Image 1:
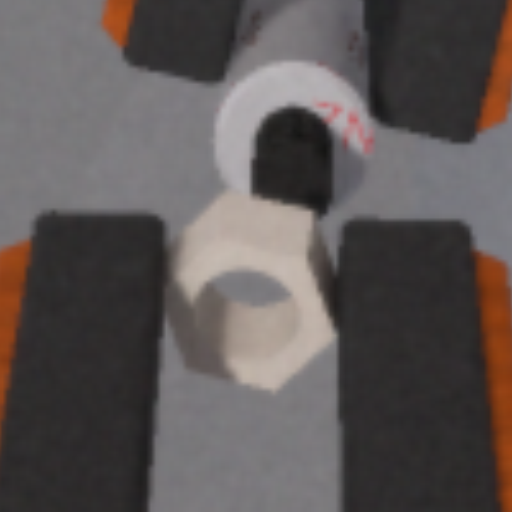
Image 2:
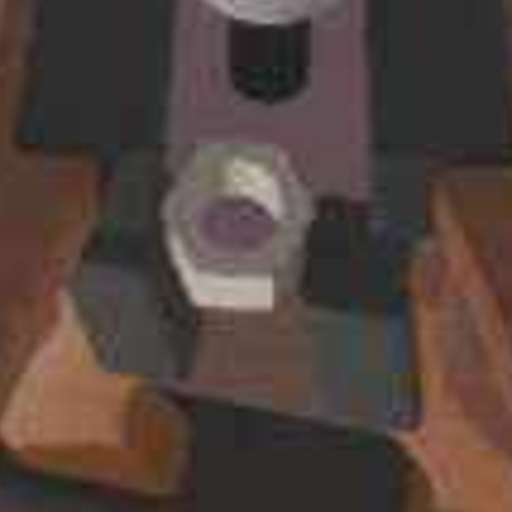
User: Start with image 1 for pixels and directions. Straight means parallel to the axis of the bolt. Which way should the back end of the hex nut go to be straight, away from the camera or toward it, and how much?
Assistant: Toward the camera, 16 degrees.

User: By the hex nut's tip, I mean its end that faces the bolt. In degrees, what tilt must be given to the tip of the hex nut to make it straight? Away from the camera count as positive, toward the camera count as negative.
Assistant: +16°

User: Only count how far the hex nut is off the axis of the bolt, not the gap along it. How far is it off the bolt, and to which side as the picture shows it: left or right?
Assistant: 2 mm to the left

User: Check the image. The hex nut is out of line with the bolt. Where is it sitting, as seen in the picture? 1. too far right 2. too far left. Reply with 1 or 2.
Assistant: 2
